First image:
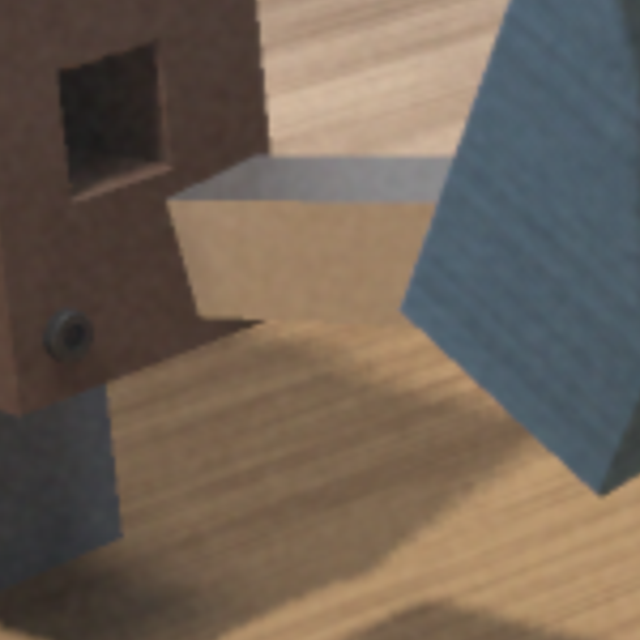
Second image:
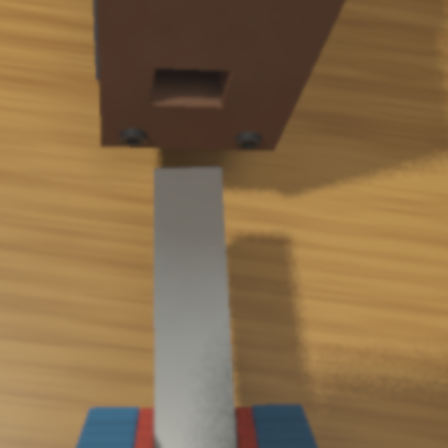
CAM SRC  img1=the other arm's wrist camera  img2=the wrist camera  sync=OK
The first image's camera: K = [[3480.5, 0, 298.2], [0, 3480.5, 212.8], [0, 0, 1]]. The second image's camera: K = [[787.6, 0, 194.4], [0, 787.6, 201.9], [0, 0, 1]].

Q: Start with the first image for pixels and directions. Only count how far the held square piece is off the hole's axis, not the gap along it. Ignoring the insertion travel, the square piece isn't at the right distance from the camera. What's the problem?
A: It's too far from the camera.
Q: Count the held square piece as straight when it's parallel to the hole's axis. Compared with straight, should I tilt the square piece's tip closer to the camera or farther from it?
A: Closer to the camera.
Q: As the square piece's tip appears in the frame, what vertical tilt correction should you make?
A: Tip tilted up
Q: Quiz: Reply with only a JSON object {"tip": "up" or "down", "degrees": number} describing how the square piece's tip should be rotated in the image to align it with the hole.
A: {"tip": "up", "degrees": 7}
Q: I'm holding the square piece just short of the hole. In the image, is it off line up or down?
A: down
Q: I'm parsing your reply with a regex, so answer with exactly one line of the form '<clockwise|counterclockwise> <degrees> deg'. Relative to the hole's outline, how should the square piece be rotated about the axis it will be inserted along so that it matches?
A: clockwise 6 deg
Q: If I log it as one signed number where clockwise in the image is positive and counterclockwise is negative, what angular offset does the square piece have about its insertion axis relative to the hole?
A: -6°
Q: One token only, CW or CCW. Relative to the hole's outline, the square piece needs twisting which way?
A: CW
